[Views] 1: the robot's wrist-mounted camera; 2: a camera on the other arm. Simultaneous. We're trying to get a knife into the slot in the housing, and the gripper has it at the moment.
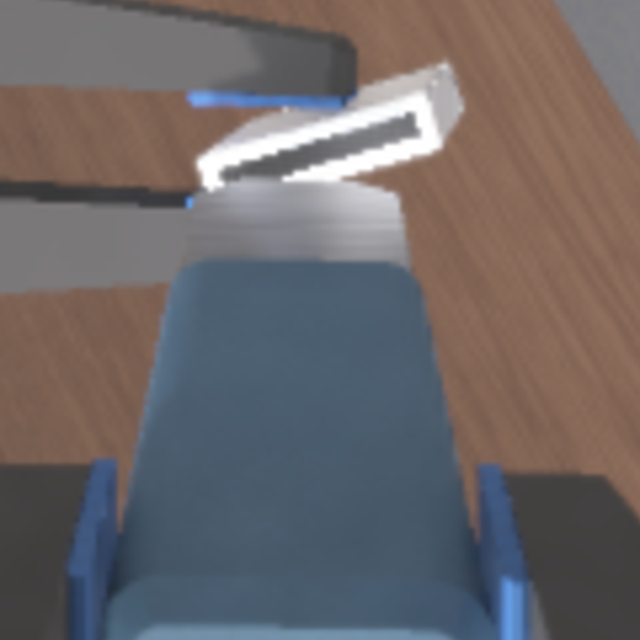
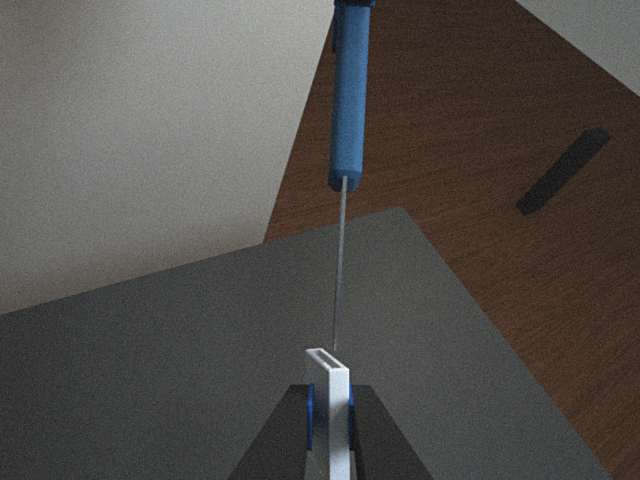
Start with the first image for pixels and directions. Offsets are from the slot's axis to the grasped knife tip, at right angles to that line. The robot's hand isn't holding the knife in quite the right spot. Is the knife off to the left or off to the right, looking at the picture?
It's off to the left.

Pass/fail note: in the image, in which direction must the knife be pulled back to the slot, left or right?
Right

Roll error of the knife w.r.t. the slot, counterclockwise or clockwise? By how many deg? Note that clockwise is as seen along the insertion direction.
clockwise, 18 degrees

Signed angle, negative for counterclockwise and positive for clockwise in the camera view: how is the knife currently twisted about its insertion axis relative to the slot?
18°

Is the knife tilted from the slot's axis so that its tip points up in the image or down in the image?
up

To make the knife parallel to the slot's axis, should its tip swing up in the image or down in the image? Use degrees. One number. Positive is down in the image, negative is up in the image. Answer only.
4

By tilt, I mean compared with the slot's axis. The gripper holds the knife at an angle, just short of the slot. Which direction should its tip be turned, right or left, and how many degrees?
Right, 8 degrees

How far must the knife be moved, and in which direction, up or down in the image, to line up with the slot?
2.8 mm up

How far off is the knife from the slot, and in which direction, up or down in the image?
2.8 mm down

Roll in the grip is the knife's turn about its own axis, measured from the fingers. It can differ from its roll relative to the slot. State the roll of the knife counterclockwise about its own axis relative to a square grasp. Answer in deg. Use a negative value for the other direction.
0
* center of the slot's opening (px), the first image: [318, 152]
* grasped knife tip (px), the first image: [295, 182]
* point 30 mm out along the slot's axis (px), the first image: [278, 192]
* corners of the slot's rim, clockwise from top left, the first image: [215, 168], [414, 110], [422, 136], [223, 194]
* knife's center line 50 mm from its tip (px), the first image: [296, 303]
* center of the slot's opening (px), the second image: [325, 358]
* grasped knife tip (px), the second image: [334, 349]
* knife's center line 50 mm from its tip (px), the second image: [342, 197]
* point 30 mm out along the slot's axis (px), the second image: [324, 265]
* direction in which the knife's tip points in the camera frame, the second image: [-0.06, 0.99, -0.16]
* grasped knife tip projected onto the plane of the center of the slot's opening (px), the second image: [334, 359]
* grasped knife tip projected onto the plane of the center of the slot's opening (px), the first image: [300, 177]

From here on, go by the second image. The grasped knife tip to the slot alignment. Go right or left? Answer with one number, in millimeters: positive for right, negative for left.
-2.9

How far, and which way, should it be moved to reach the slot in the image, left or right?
2.9 mm left
